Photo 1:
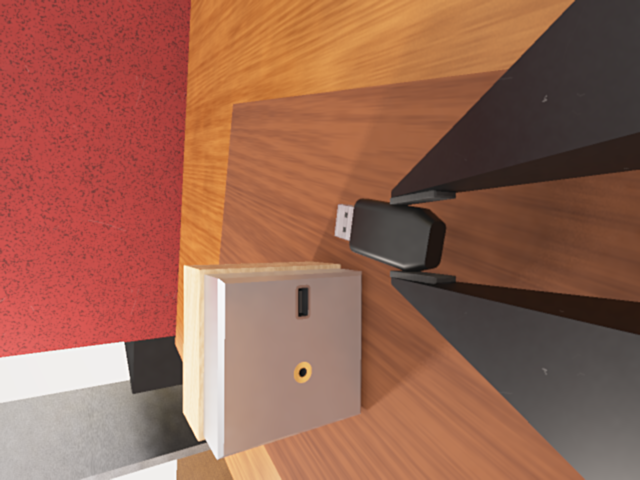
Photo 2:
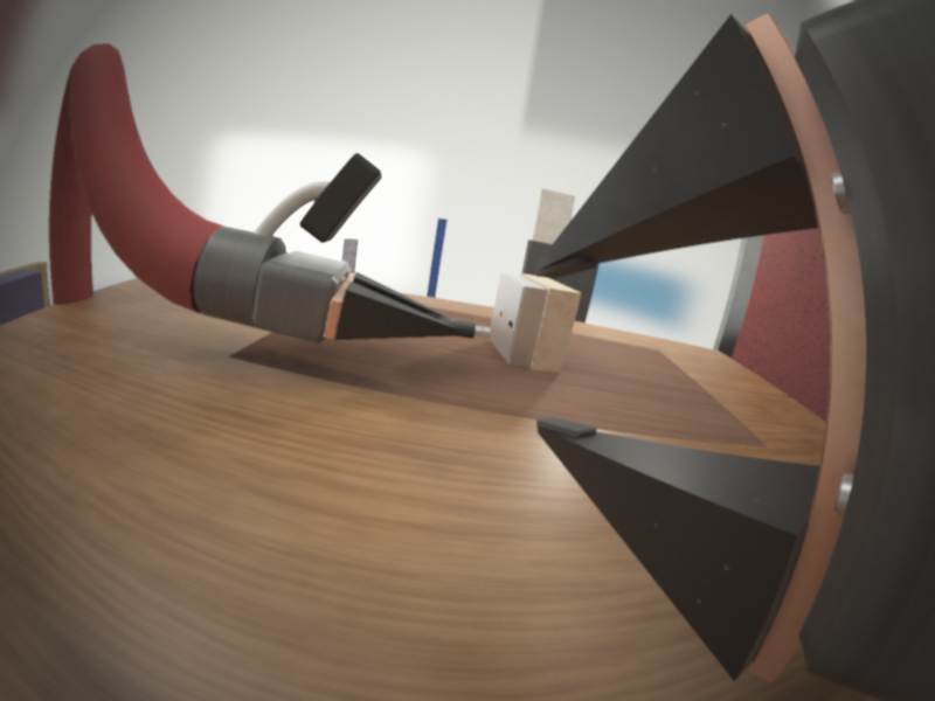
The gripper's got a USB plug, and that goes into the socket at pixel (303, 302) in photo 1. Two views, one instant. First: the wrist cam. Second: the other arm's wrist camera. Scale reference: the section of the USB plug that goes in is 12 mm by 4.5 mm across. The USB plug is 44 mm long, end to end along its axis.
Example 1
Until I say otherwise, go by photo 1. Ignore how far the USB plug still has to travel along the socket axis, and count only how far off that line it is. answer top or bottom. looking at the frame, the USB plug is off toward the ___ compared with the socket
top

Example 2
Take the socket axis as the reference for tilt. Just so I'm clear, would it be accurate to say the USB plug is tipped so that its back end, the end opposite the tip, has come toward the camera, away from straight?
No

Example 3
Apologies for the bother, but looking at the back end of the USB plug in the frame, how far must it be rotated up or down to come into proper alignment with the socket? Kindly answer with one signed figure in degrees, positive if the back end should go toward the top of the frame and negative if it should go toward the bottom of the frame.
+11°

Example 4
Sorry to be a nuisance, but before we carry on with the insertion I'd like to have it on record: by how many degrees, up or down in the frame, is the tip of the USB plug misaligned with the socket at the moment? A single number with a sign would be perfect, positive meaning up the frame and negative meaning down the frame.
+11°

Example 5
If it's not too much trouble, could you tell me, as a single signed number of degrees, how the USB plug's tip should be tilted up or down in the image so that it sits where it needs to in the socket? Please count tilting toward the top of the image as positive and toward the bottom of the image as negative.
-11°

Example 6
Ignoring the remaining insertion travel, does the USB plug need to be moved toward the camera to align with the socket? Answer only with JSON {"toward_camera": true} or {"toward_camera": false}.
{"toward_camera": false}
